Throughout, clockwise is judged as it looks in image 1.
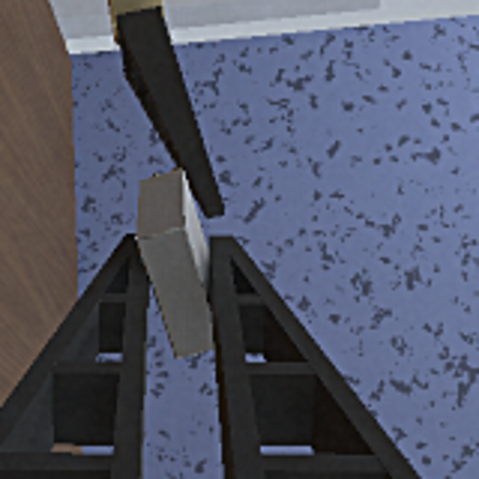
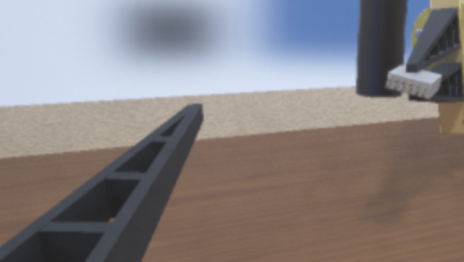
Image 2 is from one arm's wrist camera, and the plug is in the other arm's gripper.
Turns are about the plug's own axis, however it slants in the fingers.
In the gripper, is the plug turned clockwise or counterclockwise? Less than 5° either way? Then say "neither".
counterclockwise
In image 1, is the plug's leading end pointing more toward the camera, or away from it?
away
